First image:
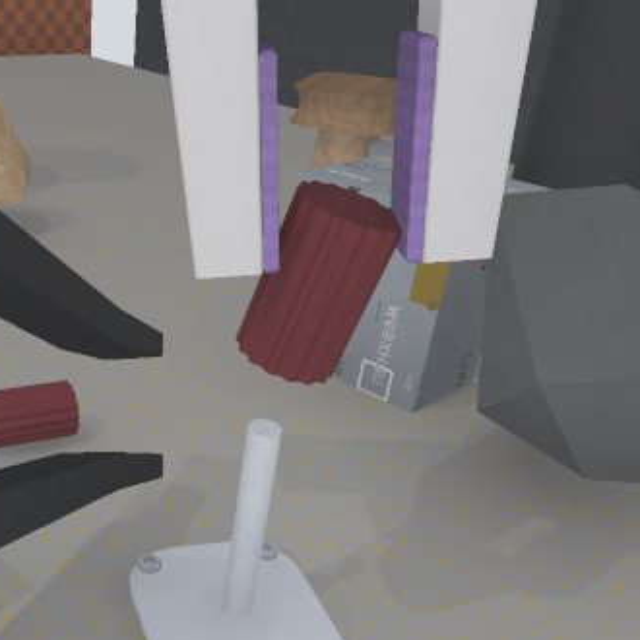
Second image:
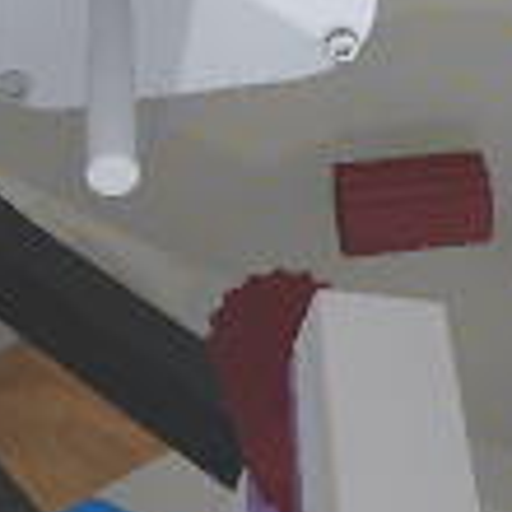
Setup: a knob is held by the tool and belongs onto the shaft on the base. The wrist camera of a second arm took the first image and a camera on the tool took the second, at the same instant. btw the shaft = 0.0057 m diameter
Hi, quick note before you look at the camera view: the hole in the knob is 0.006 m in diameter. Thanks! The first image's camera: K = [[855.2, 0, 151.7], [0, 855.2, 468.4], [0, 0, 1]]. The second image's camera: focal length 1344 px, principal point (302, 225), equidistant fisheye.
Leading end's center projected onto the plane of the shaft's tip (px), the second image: (255, 198)
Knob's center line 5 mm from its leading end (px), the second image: (287, 356)
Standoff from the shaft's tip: 20.7 mm
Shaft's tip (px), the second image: (113, 175)
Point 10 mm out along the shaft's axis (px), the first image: (273, 373)
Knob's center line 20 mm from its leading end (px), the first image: (344, 220)

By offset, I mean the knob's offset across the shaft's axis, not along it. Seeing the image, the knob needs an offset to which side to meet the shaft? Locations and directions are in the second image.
The left

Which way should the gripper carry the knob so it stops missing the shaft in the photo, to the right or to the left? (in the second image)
It should carry it to the left.

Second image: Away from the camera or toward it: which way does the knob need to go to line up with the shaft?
toward

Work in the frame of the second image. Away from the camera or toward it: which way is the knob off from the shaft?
away
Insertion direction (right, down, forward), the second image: [-0.13, -0.65, 0.75]
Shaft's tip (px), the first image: (264, 427)
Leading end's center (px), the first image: (284, 355)
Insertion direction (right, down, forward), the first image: [-0.06, 0.84, 0.54]
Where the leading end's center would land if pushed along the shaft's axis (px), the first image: (263, 480)

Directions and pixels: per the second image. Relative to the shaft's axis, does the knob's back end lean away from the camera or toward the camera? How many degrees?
Toward, 12°

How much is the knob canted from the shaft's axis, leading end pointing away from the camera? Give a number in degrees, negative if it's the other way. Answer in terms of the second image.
12
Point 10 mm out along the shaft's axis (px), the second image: (114, 235)
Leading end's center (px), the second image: (275, 329)
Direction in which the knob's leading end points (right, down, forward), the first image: [-0.29, 0.76, 0.58]

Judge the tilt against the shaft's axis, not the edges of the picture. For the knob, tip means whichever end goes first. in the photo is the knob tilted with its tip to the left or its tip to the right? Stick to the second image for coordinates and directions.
left

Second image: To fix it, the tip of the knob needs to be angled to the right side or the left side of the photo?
It needs to be angled to the right side.

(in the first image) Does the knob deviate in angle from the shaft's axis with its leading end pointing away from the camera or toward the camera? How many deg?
Away, 2°
